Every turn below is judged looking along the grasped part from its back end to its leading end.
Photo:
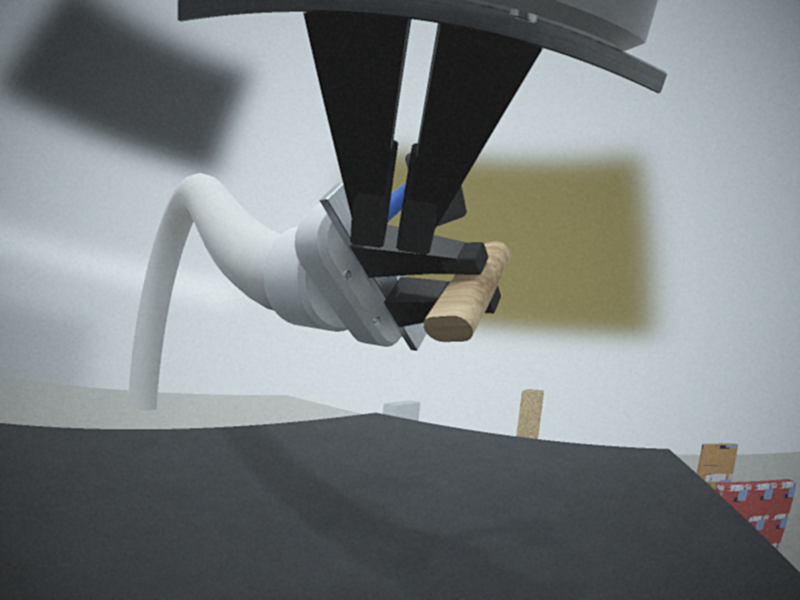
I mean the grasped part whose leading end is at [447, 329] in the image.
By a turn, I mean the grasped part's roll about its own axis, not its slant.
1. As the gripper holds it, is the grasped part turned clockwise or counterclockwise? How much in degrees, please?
6 degrees clockwise
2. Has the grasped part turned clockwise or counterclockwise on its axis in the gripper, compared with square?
clockwise
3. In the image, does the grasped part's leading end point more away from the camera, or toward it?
toward
